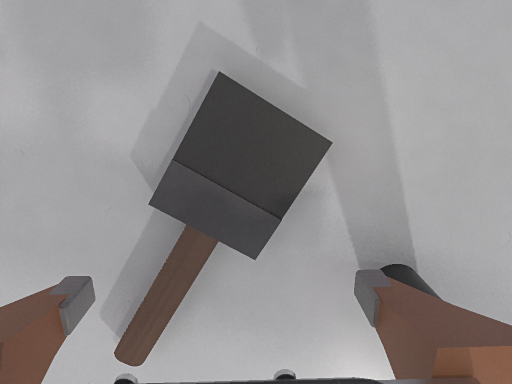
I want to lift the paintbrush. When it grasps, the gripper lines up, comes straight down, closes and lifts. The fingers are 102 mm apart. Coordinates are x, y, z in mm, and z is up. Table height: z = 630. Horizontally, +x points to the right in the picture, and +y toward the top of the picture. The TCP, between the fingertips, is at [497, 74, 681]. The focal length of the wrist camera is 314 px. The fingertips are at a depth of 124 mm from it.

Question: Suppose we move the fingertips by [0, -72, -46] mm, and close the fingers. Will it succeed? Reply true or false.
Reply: false
